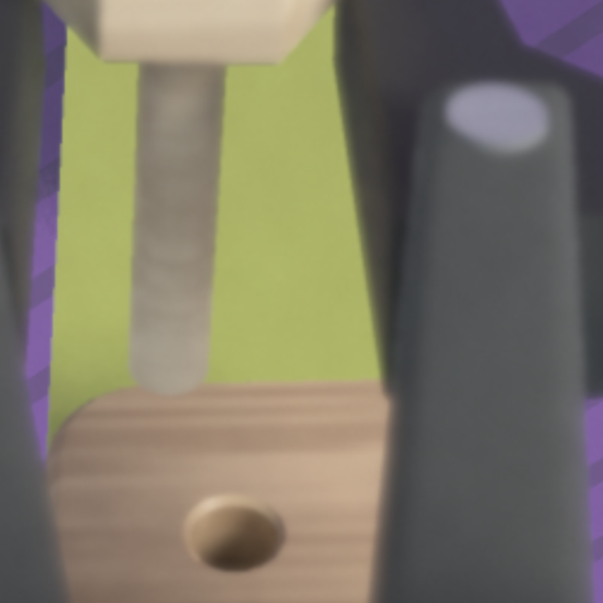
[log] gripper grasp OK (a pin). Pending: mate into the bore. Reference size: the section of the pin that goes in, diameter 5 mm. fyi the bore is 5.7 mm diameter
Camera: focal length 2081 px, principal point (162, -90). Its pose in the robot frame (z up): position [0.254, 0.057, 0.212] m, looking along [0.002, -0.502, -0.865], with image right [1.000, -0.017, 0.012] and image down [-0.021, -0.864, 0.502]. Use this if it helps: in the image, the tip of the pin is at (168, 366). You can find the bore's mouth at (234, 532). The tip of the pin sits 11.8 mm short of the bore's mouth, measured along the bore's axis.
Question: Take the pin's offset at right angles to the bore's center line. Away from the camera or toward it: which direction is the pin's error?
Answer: Away from the camera.
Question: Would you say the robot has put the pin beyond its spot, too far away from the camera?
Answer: Yes
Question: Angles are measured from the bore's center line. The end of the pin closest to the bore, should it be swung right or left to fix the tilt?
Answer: It should be swung right.
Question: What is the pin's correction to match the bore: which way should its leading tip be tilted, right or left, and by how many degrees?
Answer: Right, 3 degrees
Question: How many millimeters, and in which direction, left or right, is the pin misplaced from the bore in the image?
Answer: 4.1 mm, left
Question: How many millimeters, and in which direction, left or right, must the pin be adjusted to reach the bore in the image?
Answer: 4.1 mm, right
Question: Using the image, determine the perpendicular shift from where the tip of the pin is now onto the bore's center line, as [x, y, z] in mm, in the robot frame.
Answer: [4.0, 0.0, 2.7]
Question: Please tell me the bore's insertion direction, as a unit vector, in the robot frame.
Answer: [0.00, -1.00, 0.00]
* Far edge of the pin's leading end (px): (168, 338)
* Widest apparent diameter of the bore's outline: 88 px
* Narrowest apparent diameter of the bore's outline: 66 px
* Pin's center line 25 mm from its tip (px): (183, 37)
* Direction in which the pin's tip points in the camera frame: [-0.03, 0.86, 0.52]
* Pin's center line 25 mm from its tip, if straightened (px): (161, 33)
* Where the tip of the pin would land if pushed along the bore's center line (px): (171, 502)
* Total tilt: 3 degrees
